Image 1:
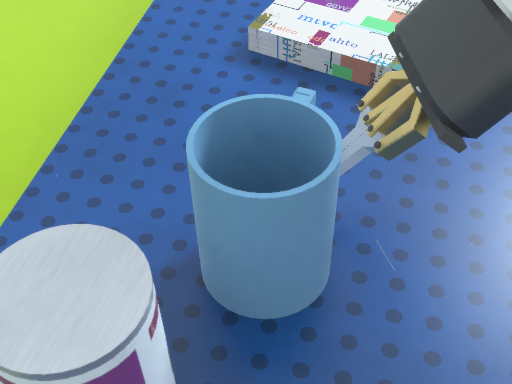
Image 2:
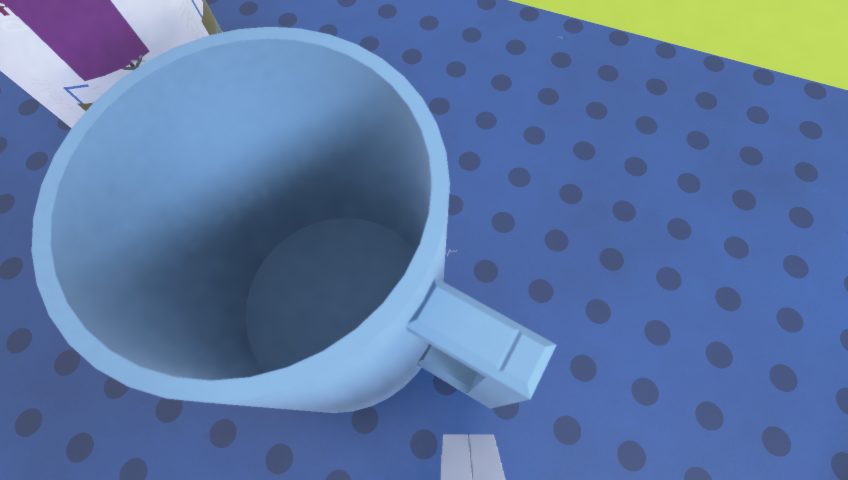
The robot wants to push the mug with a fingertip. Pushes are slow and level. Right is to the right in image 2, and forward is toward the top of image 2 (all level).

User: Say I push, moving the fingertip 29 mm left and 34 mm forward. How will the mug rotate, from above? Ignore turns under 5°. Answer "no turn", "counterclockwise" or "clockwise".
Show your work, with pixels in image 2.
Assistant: The push goes from (468, 446) to (374, 333).
In image 2, it goes mostly up.
The center of mass is at (330, 282). Projected to the push's height, it's at (338, 292).
The push's line passes through the center of mass.
Pushing up, through the center of mass, slides it with almost no turn.
Answer: no turn
